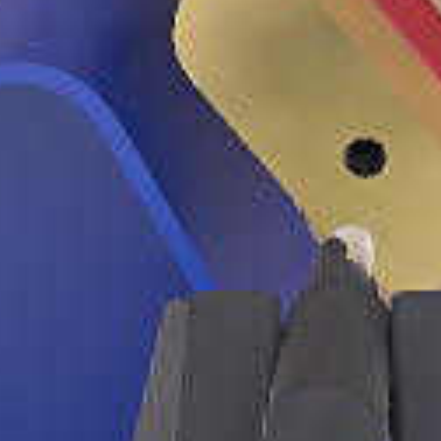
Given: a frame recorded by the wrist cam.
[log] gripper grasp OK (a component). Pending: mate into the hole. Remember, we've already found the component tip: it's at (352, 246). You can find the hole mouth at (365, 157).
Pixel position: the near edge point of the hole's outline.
(365, 137)
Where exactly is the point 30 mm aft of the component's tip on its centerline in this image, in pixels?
(332, 380)
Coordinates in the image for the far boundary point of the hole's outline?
(365, 177)
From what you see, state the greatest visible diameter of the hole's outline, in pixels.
42 px
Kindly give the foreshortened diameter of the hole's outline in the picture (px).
40 px
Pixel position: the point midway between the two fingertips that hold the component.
(336, 334)
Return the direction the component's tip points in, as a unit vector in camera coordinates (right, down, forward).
[0.06, -0.08, 0.99]
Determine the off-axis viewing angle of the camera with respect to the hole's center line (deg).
22°
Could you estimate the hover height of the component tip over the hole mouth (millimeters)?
25 mm
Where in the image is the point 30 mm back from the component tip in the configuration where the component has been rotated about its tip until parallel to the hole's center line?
(350, 416)
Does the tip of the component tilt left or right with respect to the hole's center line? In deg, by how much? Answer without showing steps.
right, 3°
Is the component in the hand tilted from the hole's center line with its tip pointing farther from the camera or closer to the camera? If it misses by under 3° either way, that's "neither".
farther
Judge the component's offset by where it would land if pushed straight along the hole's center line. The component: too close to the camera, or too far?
Too close
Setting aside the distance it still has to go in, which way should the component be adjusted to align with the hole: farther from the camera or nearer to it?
Farther
